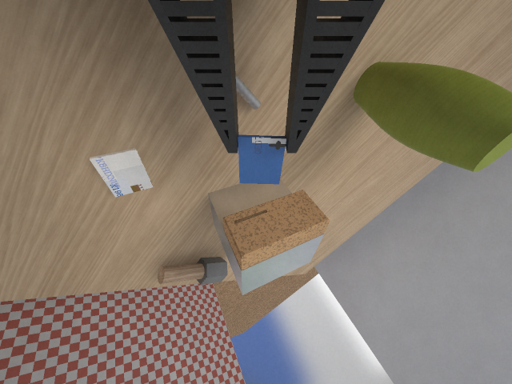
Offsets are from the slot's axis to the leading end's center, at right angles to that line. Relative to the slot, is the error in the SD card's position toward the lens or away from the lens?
Away from the lens
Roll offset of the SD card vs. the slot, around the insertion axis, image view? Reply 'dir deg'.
cw 26
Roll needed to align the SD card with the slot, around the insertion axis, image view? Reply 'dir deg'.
ccw 26
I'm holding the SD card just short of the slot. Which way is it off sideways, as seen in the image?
Right.
